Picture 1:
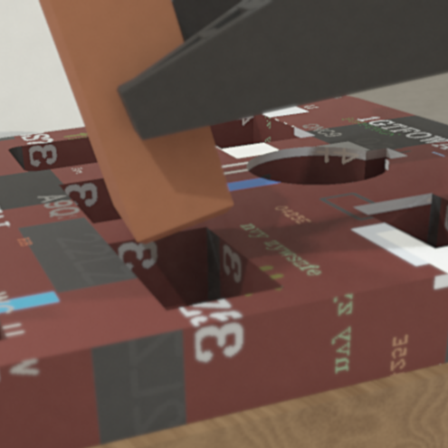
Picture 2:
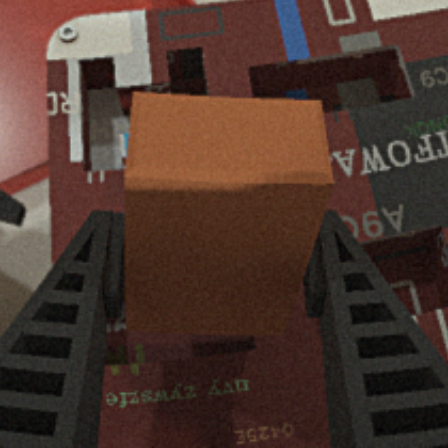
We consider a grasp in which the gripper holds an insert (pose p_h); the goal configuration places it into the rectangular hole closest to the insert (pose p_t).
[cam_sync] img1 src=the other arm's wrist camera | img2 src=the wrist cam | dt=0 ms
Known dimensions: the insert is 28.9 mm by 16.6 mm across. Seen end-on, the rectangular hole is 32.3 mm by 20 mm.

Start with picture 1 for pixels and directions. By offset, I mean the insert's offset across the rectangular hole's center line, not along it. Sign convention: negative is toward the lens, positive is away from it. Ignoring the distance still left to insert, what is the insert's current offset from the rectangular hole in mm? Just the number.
7.0

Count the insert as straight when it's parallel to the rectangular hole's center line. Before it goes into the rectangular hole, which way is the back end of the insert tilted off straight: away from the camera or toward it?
The back end is tilted 2° away from the camera.

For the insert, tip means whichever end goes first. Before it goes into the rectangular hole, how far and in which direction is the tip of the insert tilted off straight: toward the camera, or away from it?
2° toward the camera

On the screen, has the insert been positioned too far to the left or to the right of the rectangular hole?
It has been positioned too far to the left.

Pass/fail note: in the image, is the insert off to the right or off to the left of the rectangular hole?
Off to the left

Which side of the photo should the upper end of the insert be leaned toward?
The right.
